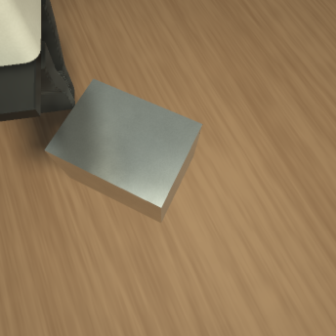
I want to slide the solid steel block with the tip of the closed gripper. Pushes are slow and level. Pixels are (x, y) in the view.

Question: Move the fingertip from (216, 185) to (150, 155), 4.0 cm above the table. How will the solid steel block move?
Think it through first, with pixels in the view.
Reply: In the view, it goes mostly left.
The center of mass is at (128, 153). Projected to the push's height, it's at (126, 144).
The push's line passes through the center of mass.
Pushing left, through the center of mass, slides it with almost no turn.
Answer: It slides along with almost no turn.
